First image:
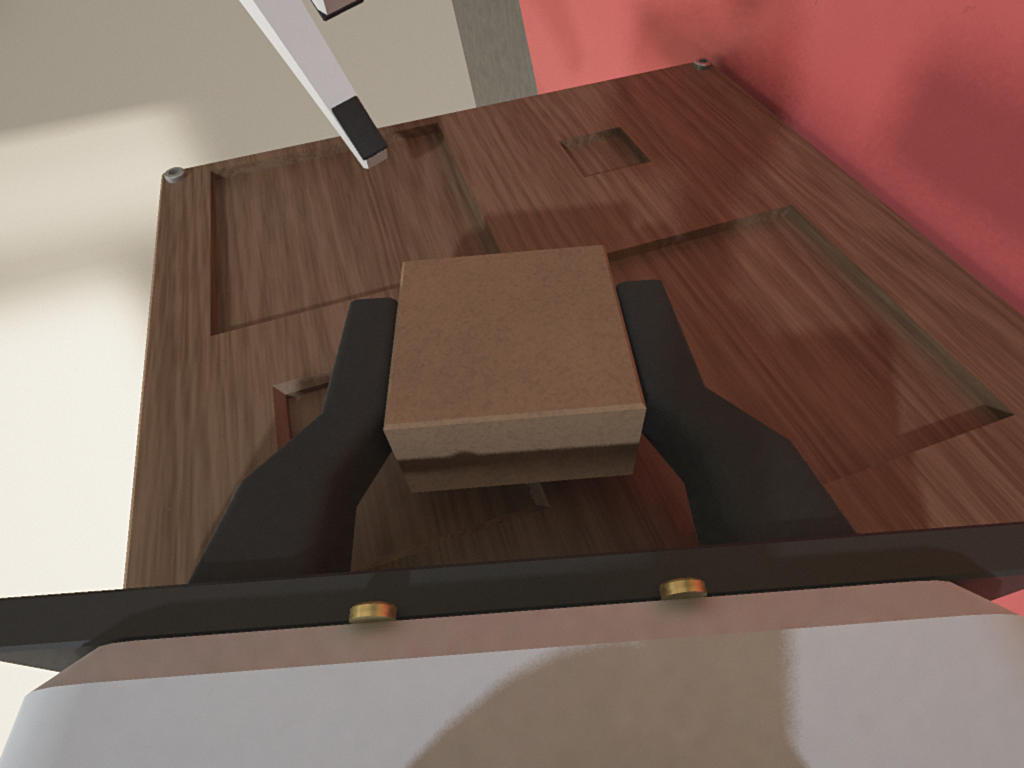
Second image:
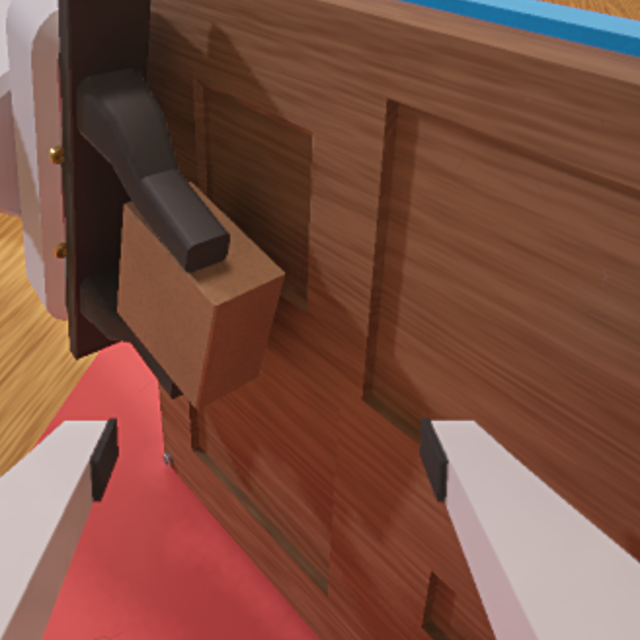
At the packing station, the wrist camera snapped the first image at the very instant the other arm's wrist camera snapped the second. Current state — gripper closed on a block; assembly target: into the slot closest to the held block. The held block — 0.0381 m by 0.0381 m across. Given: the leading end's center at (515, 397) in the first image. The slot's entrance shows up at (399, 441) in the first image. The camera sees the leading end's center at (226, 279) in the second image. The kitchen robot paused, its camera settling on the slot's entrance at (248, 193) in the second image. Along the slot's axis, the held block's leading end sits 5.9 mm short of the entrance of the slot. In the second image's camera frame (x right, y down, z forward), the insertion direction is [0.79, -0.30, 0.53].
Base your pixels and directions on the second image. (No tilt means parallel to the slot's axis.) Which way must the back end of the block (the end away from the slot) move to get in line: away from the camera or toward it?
Away from the camera
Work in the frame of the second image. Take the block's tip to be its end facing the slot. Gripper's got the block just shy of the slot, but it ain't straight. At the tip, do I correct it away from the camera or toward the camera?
Toward
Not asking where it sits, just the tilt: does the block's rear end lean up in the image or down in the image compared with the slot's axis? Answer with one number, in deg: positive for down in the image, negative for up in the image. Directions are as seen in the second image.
+1
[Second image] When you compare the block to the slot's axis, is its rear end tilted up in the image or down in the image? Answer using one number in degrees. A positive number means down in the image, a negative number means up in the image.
+1
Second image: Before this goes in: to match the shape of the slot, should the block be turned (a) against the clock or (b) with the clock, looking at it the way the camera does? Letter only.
a
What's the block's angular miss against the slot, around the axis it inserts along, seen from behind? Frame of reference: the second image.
15 degrees clockwise
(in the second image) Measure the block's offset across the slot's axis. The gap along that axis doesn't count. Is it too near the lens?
No
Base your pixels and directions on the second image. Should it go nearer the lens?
Yes
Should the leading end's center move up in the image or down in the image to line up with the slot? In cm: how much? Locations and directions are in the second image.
Up, 1.85 cm
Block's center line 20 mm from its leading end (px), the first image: (508, 324)
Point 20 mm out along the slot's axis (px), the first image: (373, 381)
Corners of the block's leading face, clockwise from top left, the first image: (425, 337), (596, 322), (628, 473), (415, 491)
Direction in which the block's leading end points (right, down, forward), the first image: [0.06, 0.62, 0.78]
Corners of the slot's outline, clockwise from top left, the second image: (197, 87), (306, 137), (302, 303), (204, 234)
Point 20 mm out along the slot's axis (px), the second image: (178, 216)
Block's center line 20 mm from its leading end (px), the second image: (161, 308)
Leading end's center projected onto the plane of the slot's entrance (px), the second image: (244, 272)
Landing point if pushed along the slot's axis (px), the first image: (517, 414)
